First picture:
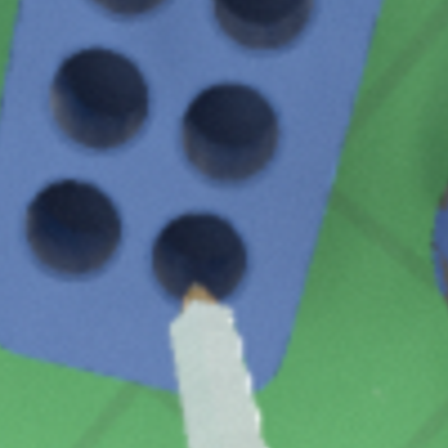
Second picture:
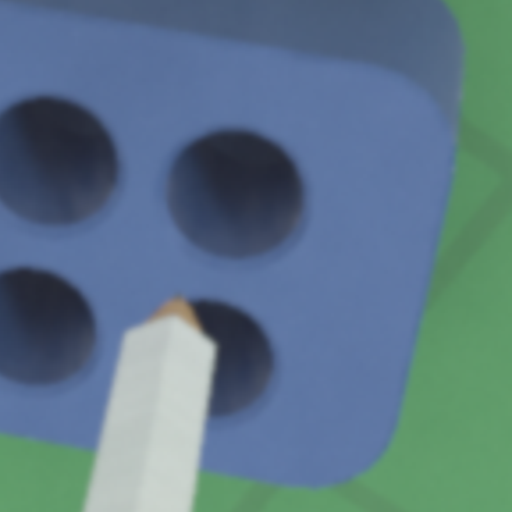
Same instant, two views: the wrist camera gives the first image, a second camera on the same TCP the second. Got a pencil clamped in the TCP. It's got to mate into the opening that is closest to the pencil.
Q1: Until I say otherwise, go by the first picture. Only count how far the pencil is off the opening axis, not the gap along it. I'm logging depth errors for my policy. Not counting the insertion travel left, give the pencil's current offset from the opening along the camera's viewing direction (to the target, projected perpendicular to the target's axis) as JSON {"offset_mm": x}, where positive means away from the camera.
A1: {"offset_mm": -3}
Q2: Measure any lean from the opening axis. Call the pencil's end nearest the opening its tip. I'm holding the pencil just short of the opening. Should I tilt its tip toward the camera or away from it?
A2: Away from the camera.
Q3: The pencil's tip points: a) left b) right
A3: a
